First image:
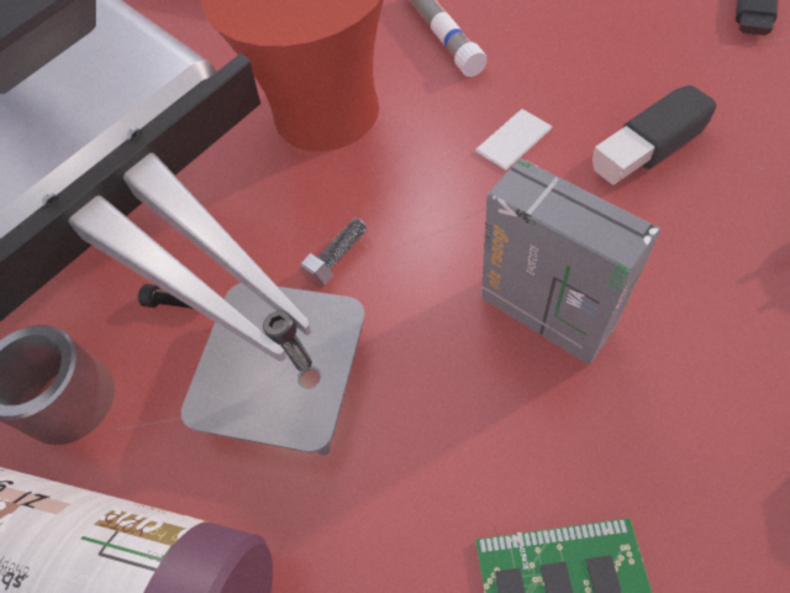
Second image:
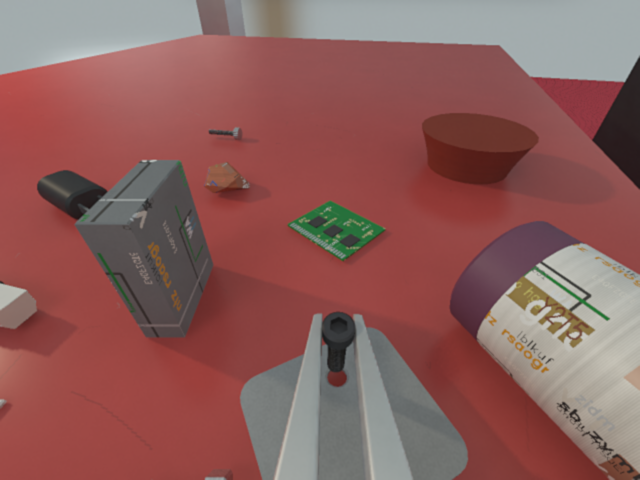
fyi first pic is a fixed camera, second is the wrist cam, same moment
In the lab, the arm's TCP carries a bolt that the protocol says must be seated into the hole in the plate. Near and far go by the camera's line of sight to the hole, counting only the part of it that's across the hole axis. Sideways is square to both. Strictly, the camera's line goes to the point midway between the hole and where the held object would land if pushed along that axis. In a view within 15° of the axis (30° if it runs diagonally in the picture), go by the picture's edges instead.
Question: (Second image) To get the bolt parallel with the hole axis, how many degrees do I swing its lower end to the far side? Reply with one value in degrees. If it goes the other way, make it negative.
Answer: -7
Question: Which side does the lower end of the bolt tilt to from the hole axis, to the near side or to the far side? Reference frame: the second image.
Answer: Far side
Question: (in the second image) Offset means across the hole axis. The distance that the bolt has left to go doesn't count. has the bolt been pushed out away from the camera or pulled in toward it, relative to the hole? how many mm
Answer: pulled in toward the camera, 1 mm
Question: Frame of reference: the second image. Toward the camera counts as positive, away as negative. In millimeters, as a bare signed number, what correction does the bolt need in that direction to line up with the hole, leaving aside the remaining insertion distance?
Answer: -1
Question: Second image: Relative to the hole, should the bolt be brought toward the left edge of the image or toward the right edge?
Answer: It should be brought toward the right edge.
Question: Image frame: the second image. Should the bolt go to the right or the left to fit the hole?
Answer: It should go to the right.
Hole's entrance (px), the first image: [309, 377]
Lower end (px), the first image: [303, 364]
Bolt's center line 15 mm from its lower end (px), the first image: [289, 341]
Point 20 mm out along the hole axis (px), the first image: [296, 353]
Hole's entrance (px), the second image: [337, 375]
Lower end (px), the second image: [335, 364]
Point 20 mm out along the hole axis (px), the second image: [338, 344]
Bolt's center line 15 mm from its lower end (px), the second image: [337, 344]
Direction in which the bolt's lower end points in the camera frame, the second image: [0.00, 0.69, 0.73]
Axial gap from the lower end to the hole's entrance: 9 mm
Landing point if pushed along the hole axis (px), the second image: [335, 377]
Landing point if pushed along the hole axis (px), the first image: [309, 374]
